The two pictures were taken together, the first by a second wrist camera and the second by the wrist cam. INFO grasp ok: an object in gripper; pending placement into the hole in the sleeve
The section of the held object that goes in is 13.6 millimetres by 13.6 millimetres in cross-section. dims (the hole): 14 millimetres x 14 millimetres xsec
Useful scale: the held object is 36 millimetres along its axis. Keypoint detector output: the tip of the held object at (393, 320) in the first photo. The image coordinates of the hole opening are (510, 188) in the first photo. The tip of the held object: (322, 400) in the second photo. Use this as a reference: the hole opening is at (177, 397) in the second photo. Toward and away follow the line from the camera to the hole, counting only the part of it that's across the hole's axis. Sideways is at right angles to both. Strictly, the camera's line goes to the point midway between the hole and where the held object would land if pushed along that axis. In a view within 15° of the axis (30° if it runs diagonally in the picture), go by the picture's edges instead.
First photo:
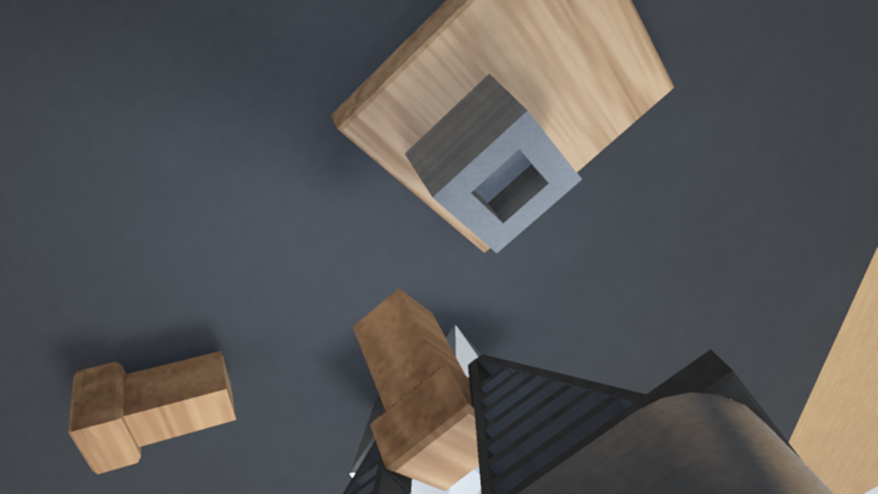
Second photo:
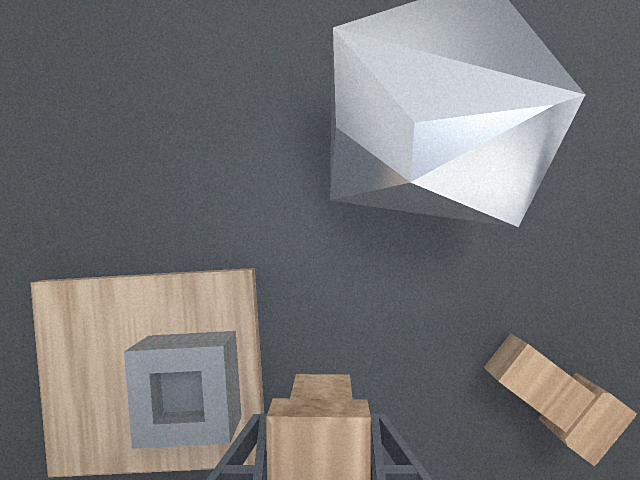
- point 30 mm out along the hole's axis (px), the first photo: (581, 274)
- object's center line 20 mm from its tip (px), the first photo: (425, 387)
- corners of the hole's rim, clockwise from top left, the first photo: (470, 193), (519, 149), (549, 183), (503, 223)
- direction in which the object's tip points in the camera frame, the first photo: [-0.37, -0.60, 0.71]
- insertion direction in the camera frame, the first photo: [-0.36, -0.61, 0.71]
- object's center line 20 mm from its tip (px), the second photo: (320, 433)
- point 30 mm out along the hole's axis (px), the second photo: (135, 448)
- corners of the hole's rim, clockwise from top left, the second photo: (149, 373), (201, 370), (204, 421), (153, 424)
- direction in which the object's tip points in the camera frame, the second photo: [0.03, -0.05, 1.00]
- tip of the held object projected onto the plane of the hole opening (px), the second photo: (323, 391)
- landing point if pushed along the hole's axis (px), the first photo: (384, 299)
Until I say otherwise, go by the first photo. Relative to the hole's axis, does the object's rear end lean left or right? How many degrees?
1 degree right
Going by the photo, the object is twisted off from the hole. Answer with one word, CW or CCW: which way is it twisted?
CW
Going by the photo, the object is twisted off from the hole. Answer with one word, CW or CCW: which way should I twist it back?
CCW
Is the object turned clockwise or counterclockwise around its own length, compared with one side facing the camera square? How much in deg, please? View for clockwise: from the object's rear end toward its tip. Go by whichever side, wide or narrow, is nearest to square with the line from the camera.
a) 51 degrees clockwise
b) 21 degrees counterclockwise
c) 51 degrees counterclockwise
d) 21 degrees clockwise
b
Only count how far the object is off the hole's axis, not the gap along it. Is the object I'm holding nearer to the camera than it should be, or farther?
It's farther than it should be.
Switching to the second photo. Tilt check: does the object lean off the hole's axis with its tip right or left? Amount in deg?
1 degree right
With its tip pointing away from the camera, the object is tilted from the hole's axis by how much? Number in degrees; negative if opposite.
0
